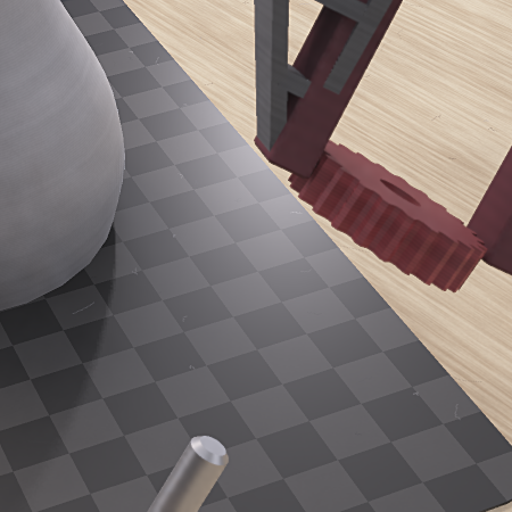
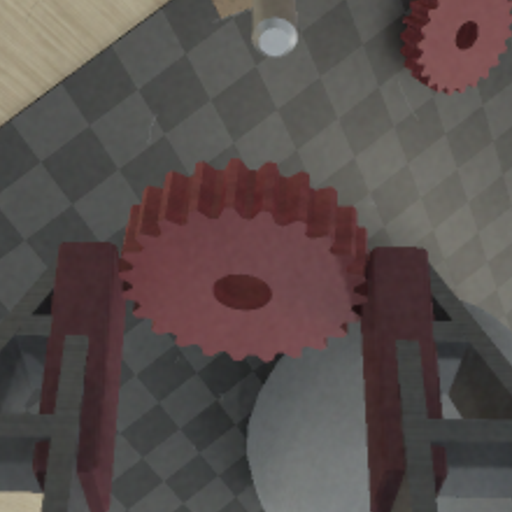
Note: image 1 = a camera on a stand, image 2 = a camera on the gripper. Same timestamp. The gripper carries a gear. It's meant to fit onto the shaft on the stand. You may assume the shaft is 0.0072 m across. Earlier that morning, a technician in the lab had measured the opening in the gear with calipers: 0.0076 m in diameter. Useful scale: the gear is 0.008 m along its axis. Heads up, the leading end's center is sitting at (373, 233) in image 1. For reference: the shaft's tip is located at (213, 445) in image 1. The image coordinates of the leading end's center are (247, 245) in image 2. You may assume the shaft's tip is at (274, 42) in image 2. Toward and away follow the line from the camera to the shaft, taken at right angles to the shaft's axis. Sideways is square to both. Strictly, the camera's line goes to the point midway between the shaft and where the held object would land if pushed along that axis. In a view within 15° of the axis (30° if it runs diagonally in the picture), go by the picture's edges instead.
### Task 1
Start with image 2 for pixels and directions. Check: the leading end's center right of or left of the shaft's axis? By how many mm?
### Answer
3.9 mm left
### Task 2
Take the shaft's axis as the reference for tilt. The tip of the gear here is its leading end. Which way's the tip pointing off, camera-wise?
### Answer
Toward the camera.
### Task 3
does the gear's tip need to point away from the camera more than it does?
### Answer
yes
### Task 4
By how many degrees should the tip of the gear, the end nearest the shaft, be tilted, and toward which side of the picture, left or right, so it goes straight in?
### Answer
5° to the left
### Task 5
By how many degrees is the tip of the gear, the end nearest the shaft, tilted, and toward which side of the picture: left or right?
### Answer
5° to the right
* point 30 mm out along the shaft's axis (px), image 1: (300, 304)
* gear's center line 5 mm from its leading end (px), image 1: (390, 207)
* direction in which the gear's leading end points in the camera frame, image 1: [-0.51, 0.82, 0.25]
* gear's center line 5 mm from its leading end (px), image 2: (244, 275)
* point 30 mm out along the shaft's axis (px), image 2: (276, 165)
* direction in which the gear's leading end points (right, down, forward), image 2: [0.08, -0.84, 0.54]
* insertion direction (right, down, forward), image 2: [0.00, -0.78, 0.62]
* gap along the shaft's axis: 46.1 mm
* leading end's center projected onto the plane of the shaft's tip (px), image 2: (249, 40)
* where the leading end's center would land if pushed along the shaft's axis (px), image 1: (233, 454)
